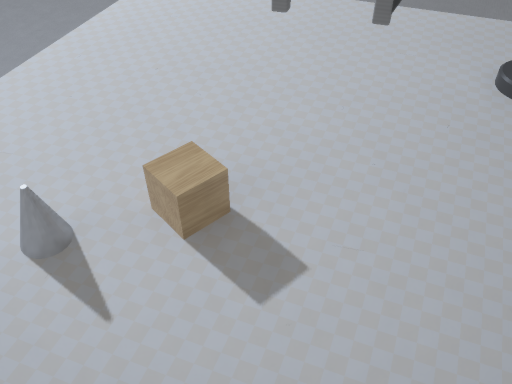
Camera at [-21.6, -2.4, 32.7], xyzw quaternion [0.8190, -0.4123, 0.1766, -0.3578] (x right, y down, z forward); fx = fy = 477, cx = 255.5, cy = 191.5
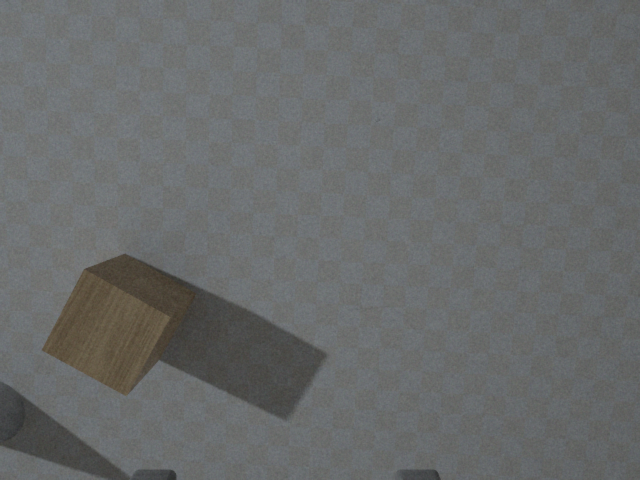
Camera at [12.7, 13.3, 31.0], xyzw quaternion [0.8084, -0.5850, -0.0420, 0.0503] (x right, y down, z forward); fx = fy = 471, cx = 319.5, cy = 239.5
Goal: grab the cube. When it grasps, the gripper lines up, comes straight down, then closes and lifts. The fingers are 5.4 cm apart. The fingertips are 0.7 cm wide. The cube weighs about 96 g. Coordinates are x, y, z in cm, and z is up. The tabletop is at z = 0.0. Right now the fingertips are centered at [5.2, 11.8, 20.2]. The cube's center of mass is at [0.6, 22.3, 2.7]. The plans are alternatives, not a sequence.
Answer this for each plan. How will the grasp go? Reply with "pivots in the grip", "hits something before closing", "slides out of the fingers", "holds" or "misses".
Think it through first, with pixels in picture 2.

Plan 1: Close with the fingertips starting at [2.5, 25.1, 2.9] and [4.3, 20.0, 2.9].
Open fingertips: [88, 277] and [176, 276]
Their height above the table: 2.9 cm
Way in: clear.
The fingers overlap it by 2.5 cm from their tips.
They meet a corner or a slope.
That's too steep for friction to hold.
Answer: slides out of the fingers

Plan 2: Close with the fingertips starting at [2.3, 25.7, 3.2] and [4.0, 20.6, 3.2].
Open fingertips: [74, 279] and [164, 278]
Their height above the table: 3.2 cm
Way in: clear.
The fingers overlap it by 2.2 cm from their tips.
They meet a corner or a slope.
That's too steep for friction to hold.
Answer: slides out of the fingers
